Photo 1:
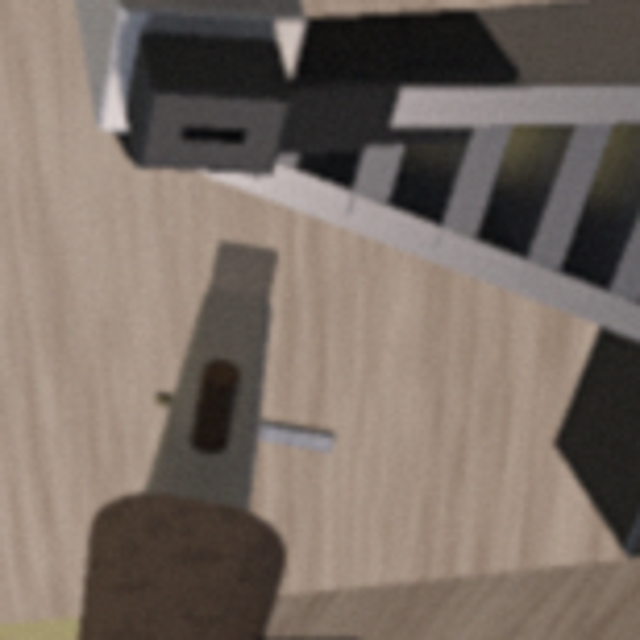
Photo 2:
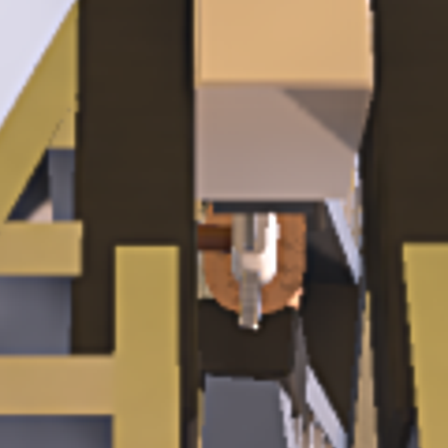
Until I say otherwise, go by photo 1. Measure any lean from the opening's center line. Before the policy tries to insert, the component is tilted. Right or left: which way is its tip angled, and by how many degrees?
Right, 15 degrees
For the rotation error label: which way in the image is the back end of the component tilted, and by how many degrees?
Left, 15°
